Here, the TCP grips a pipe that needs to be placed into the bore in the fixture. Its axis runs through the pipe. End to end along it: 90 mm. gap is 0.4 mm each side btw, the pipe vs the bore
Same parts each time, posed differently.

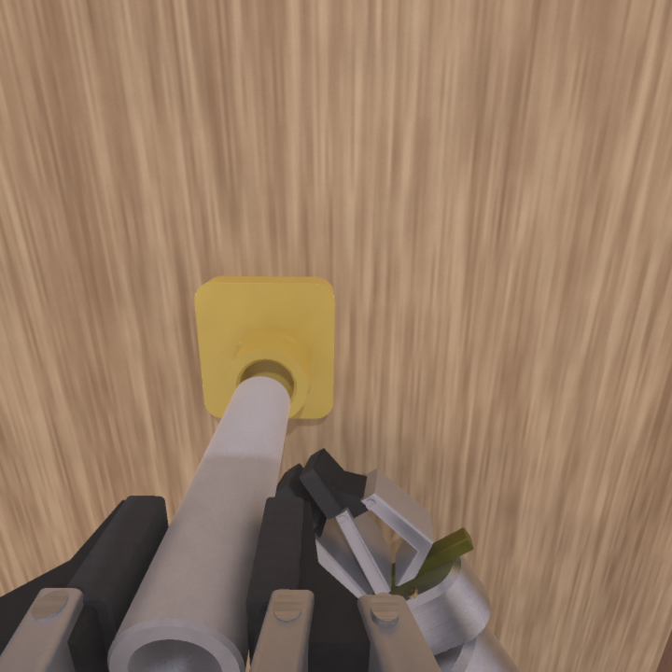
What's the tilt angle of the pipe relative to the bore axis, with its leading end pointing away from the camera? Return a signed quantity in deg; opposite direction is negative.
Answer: 0.0
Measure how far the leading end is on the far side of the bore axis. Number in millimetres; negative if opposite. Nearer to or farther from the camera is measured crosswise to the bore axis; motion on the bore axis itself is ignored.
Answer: 0.0
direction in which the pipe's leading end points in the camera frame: [-0.01, -0.31, 0.95]

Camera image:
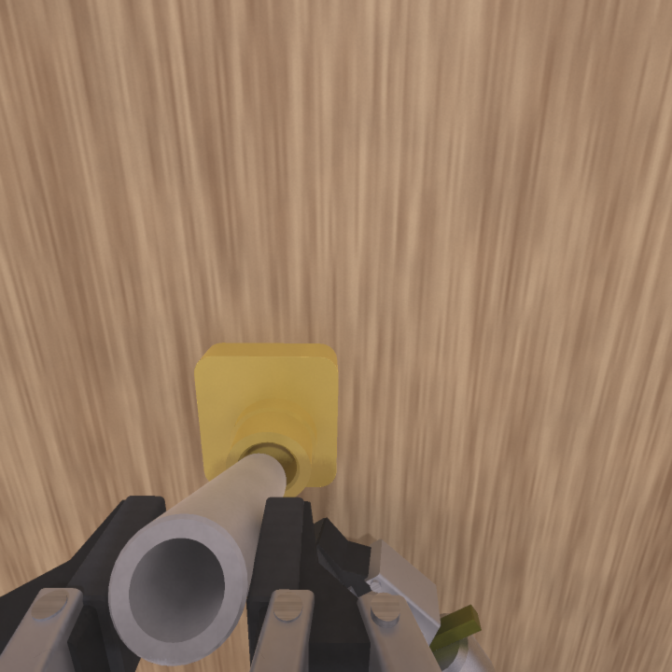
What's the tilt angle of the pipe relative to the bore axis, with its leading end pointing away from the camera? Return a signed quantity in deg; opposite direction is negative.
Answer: 28.7
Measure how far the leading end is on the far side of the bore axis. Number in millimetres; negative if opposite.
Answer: 2.0
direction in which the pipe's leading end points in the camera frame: [-0.03, 0.19, 0.98]

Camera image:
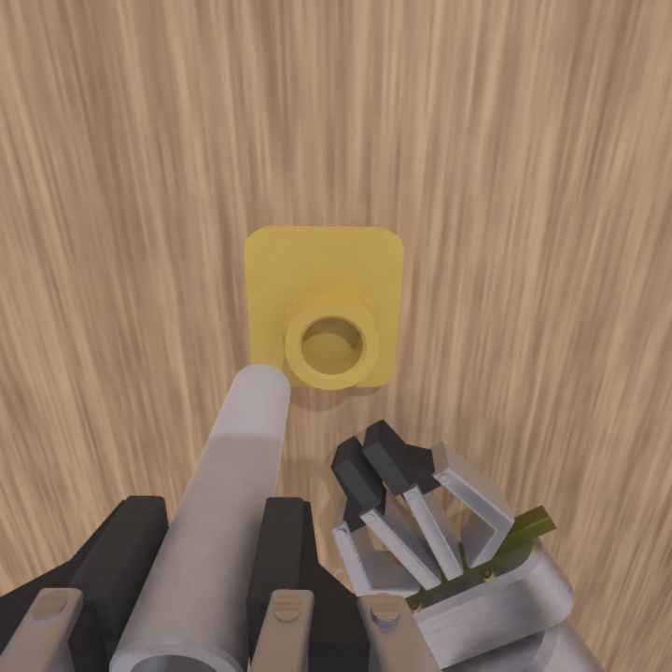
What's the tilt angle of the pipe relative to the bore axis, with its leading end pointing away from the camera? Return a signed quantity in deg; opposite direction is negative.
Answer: -2.3
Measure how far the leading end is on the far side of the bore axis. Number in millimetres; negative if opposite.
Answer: 20.9
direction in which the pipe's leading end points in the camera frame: [0.00, -0.39, 0.92]

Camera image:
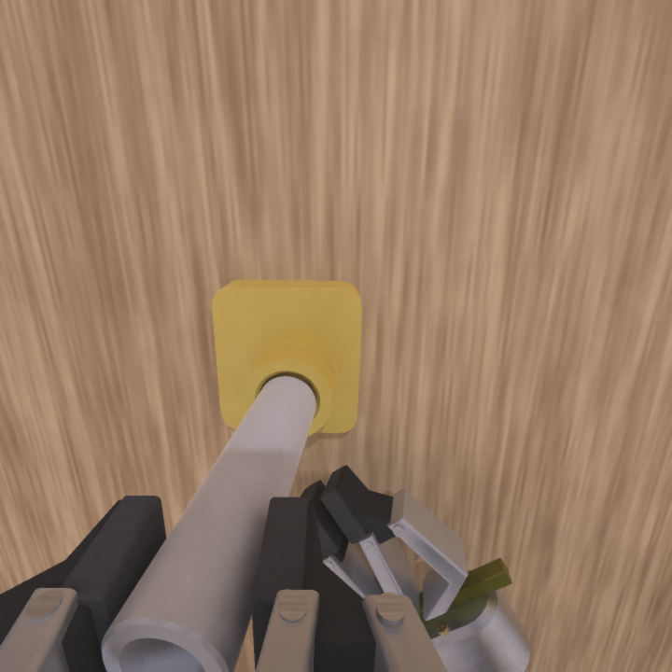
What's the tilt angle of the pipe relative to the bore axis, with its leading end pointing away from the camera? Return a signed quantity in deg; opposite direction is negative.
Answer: -1.6
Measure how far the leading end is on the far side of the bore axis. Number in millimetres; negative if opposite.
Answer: 0.0
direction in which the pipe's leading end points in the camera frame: [0.13, -0.31, 0.94]

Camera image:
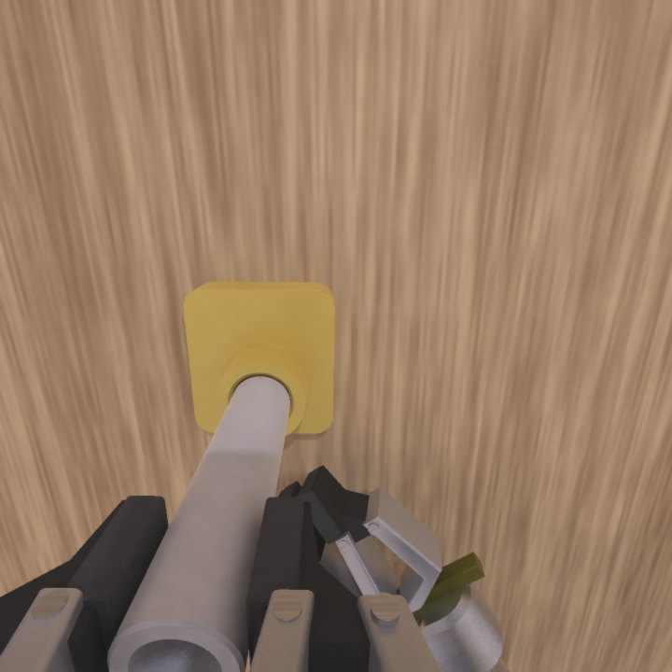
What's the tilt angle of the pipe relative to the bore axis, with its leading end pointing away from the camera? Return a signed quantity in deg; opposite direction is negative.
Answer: 0.0
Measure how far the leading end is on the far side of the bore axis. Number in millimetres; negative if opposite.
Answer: -0.2
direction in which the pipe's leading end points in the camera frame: [-0.01, -0.31, 0.95]

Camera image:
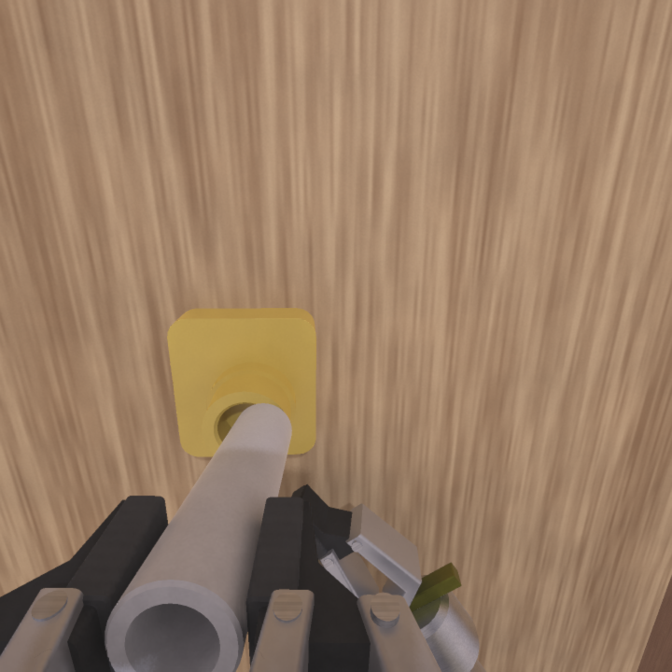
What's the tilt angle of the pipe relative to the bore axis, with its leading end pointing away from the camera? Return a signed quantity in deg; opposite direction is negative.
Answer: 10.0
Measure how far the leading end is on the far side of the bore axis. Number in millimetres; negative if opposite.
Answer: -3.0
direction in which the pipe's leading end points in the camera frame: [0.00, -0.13, 0.99]

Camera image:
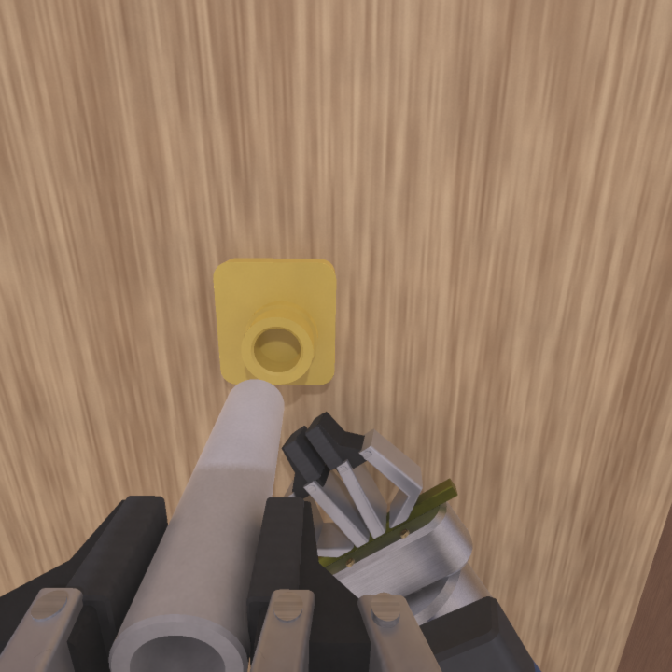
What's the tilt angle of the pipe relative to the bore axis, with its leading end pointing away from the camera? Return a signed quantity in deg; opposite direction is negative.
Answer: 1.7
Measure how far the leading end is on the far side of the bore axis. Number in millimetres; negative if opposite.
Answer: 7.7
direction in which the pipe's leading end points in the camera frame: [-0.04, -0.29, 0.96]

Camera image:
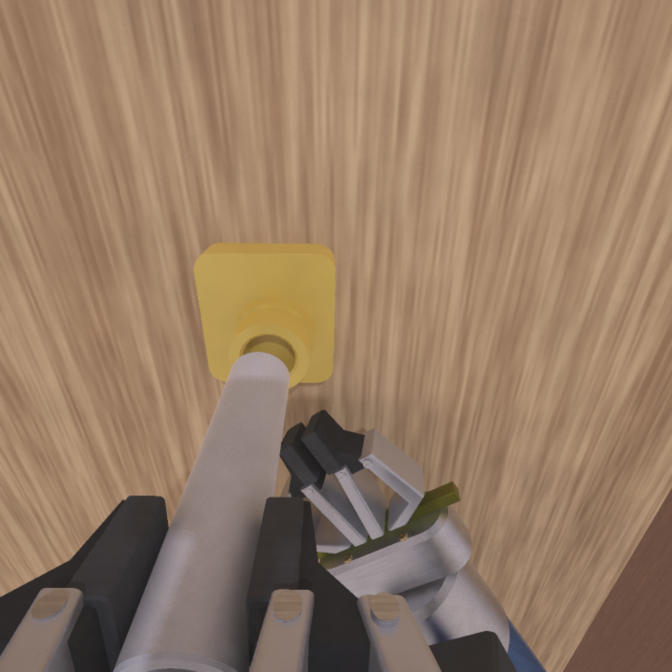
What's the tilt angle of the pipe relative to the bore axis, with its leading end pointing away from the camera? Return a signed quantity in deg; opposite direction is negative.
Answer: 0.0
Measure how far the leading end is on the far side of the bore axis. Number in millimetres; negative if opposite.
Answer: -5.8
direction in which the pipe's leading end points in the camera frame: [0.00, -0.47, 0.88]
